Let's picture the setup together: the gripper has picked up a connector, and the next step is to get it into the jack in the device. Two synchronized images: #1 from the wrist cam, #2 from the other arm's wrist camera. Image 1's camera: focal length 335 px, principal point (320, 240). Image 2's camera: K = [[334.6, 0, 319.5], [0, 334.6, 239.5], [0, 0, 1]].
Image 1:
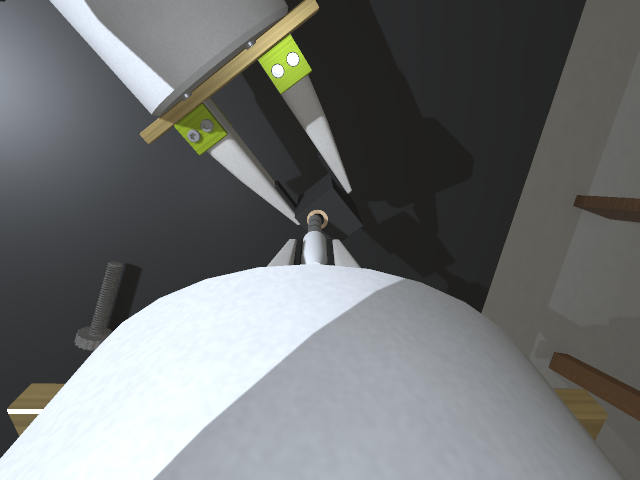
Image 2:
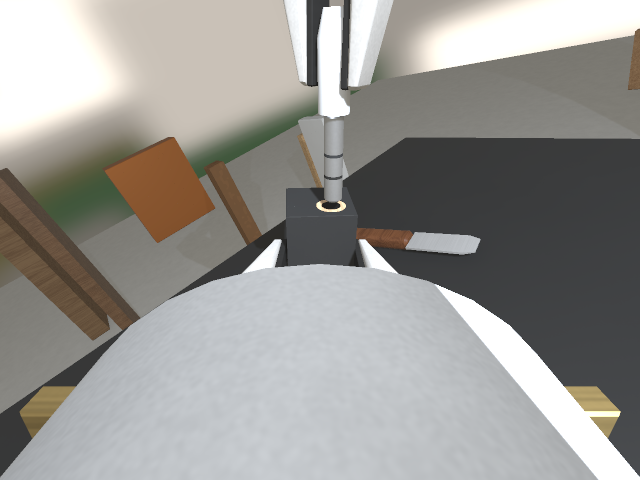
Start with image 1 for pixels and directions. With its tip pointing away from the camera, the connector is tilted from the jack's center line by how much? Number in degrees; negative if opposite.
2.3
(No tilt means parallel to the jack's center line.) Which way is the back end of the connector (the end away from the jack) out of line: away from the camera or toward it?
Toward it
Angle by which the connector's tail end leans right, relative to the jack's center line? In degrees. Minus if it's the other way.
0.1
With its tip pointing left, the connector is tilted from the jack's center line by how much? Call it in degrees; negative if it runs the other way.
0.1
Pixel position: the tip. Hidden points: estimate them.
(314, 220)
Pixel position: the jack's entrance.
(317, 219)
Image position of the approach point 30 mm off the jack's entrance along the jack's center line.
(317, 243)
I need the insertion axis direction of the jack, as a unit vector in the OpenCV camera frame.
[-0.01, -0.40, 0.92]
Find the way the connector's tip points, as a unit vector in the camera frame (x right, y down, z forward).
[-0.01, -0.36, 0.93]
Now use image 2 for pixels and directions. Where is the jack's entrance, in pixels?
(331, 205)
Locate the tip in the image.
(333, 200)
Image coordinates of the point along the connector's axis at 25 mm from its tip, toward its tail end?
(333, 129)
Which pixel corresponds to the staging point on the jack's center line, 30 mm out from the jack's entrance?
(333, 120)
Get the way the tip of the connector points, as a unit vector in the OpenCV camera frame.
[0.01, 0.84, 0.55]
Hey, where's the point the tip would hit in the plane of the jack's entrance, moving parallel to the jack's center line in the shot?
(332, 207)
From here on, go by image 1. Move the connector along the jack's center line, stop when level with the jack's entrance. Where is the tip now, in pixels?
(314, 218)
